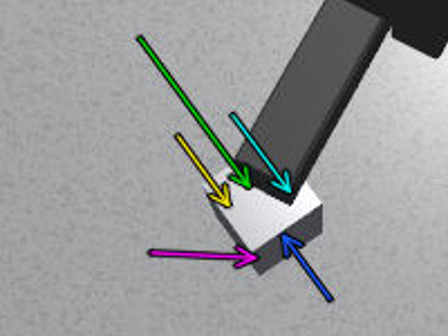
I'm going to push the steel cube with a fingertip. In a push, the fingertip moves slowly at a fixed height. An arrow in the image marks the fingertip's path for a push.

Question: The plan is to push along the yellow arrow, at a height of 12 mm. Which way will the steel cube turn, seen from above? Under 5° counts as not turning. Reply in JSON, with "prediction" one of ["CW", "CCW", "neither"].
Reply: {"prediction": "CCW"}
